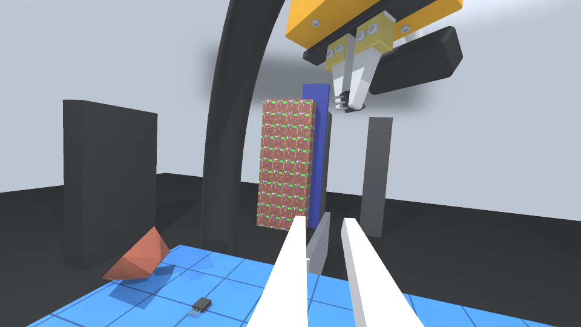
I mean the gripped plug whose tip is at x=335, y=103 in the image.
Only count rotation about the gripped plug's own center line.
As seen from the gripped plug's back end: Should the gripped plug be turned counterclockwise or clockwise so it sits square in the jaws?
counterclockwise

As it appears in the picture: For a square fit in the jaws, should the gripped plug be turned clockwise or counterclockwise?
clockwise

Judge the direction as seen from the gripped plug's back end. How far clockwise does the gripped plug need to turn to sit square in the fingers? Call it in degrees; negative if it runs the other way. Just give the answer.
-14.1
